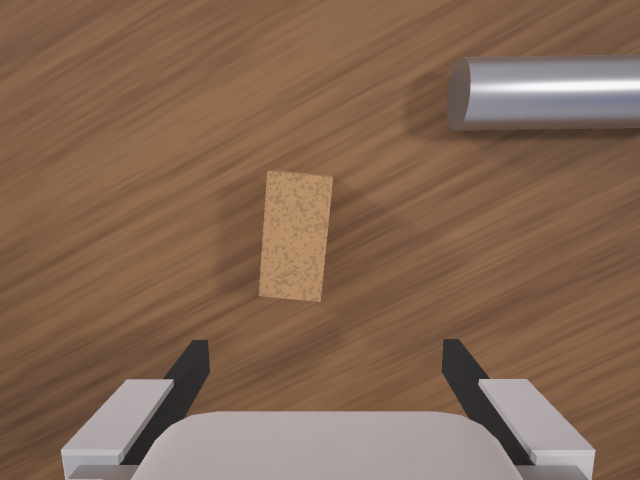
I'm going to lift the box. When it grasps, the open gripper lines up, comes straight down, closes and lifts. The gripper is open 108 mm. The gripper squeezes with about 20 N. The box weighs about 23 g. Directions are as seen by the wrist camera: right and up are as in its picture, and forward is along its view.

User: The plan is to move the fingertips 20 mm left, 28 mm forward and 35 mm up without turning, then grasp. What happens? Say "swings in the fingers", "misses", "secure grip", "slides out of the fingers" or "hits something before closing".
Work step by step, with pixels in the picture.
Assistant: Open fingertips: [188, 274] and [388, 273]
Their height above the table: 31 mm
Way in: clear.
The fingers overlap it by 15 mm from their tips.
Width at the pads: 33 mm
Once gripped, the pads press on it head-on.
Weight: about 23 g
Center of mass: [297, 231], 24 mm horizontally from the middle of where it's gripped
The pads can hold that.
Answer: secure grip

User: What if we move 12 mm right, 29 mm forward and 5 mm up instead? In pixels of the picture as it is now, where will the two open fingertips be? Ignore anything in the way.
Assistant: [246, 328] and [446, 328]

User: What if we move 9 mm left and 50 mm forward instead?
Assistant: [219, 329] and [399, 328]
